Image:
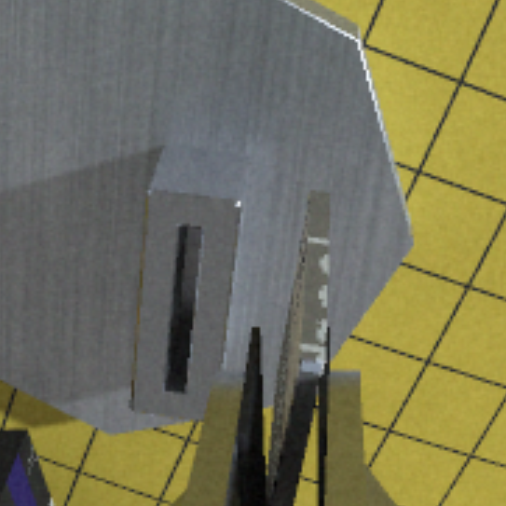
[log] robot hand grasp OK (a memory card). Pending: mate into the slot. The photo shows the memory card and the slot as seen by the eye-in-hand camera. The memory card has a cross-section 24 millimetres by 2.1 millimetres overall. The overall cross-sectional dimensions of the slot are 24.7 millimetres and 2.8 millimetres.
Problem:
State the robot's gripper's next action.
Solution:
Shift the memory card 13.3 mm to the left and 13.0 mm away from the viewer. Then guide it straight in.

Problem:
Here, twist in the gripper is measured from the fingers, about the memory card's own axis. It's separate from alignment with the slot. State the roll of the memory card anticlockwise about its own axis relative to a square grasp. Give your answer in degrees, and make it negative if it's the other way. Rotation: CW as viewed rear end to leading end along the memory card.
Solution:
-10
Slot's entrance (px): (182, 314)
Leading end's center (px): (302, 286)
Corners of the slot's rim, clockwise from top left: (179, 226), (202, 229), (185, 395), (164, 392)
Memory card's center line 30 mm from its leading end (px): (290, 456)
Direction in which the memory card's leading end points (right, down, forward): [0.09, -0.31, 0.95]
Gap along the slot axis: 10.8 mm
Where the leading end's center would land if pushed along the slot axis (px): (305, 240)
